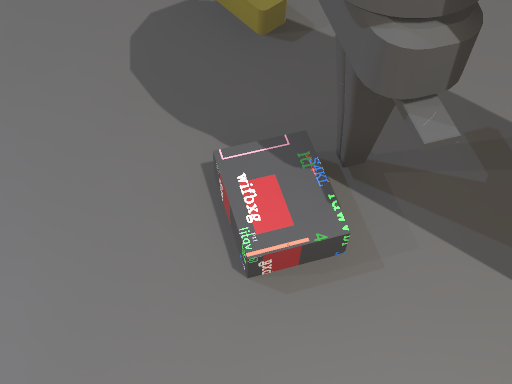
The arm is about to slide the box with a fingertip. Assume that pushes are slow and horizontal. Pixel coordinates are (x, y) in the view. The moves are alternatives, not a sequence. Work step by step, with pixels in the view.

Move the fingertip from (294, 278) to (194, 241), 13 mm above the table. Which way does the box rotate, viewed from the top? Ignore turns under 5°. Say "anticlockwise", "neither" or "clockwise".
Center of mass: (277, 201)
Looking along the push, its line passes 39 mm left of the center of mass.
Pushing on the left turns it clockwise.
Answer: clockwise

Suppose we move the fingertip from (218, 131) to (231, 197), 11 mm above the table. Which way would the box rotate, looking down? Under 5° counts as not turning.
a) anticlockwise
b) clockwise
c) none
Center of mass: (277, 201)
Looking along the push, its line passes 23 mm right of the center of mass.
Pushing on the right turns it counterclockwise.
Answer: a

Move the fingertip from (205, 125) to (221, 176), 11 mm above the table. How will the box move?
Center of mass: (277, 201)
Looking along the push, its line passes 24 mm right of the center of mass.
Pushing on the right turns it counterclockwise.
Answer: It slides, and turns counterclockwise by about 10° (seen from above).

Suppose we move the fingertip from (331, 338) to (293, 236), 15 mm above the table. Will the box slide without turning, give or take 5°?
Center of mass: (277, 201)
The line of the push goes through the center of mass.
That leaves almost no lever to turn it.
Answer: Yes.

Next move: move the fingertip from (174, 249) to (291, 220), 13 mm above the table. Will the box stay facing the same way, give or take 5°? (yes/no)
Center of mass: (277, 201)
Looking along the push, its line passes 14 mm right of the center of mass.
Pushing on the right turns it counterclockwise.
Answer: no
